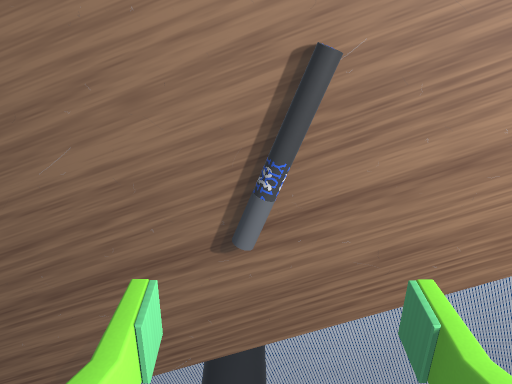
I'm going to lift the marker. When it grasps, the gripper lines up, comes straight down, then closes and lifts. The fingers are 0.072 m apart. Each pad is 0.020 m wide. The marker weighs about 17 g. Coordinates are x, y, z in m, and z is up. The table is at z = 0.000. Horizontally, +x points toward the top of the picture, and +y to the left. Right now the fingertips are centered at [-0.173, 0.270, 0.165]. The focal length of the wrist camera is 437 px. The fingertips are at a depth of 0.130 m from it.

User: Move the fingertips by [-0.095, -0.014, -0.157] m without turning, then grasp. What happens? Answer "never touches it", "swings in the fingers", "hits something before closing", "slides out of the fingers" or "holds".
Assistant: never touches it

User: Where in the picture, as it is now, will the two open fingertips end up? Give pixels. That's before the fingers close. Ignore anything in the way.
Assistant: [232, 265] and [333, 266]

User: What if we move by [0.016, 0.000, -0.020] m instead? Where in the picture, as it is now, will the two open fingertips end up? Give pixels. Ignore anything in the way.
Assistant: [167, 226] and [390, 227]

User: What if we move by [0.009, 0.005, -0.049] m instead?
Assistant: [168, 204] and [353, 205]
